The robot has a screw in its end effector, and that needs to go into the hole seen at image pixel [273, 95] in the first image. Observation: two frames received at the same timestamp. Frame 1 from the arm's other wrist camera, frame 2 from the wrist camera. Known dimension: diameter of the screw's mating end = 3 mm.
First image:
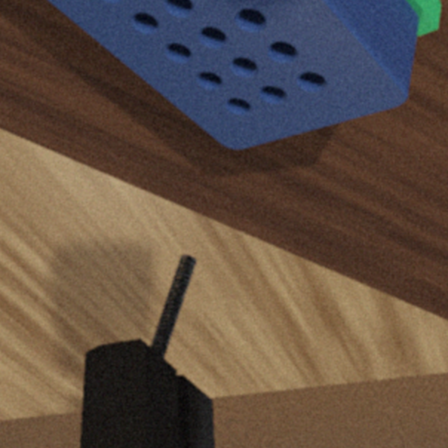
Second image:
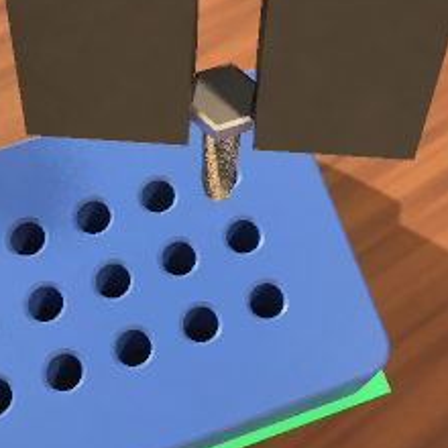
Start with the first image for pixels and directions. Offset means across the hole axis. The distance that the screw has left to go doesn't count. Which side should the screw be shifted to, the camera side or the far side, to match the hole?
The far side, 0.6 mm.

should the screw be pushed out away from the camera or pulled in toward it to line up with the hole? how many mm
pushed out away from the camera, 0.6 mm

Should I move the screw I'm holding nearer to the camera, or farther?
I should move it farther.

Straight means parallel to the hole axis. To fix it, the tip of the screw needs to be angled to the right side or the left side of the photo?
It needs to be angled to the left side.

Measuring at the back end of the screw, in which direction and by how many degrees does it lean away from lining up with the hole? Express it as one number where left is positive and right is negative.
+2°

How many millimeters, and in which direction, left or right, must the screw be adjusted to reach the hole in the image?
6.5 mm, right

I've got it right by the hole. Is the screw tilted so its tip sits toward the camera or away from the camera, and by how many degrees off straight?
Tip toward the camera, 2°
